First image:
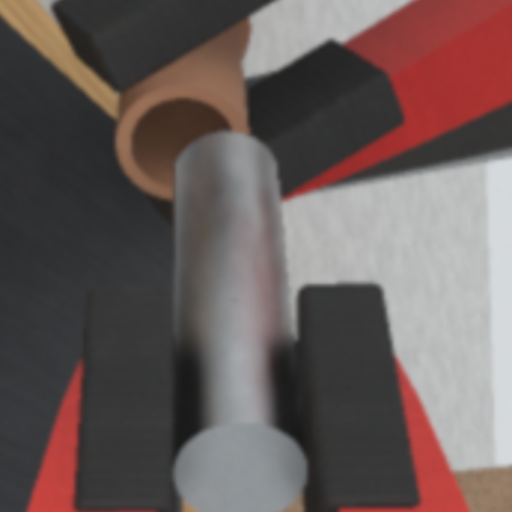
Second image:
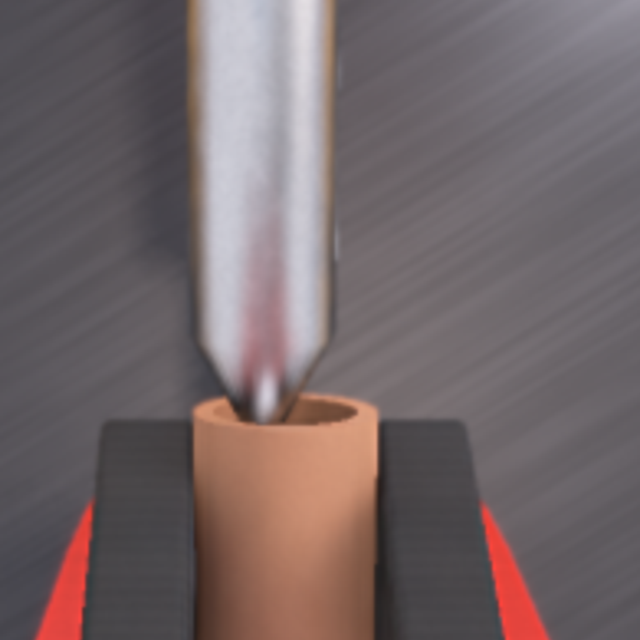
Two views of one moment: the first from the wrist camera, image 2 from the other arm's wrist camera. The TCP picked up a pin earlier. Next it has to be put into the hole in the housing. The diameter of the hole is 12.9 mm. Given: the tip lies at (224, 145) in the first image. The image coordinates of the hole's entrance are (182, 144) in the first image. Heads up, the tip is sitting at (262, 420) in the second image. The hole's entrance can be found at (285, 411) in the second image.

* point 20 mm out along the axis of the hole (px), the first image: (183, 232)
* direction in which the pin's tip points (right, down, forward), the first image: [0.00, -0.61, 0.79]
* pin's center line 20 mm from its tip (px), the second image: (262, 183)
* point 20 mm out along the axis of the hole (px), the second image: (287, 181)
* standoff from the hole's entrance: 0.2 mm
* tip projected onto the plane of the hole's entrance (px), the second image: (262, 421)
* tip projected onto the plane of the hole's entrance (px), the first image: (224, 145)
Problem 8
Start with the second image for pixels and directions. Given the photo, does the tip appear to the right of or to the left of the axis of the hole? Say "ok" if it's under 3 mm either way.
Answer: ok
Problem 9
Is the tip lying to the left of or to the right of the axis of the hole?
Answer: left
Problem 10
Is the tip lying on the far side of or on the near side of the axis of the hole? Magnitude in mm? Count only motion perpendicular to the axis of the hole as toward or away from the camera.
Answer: 4.7 mm to the near side
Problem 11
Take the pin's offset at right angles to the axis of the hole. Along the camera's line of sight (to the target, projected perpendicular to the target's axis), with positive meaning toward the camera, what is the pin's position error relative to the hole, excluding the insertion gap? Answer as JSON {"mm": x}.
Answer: {"mm": 4.7}
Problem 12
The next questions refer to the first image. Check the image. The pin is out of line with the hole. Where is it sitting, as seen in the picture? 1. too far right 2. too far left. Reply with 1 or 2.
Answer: 1
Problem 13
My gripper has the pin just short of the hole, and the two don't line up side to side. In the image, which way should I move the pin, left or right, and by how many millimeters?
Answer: Left, 5.1 mm
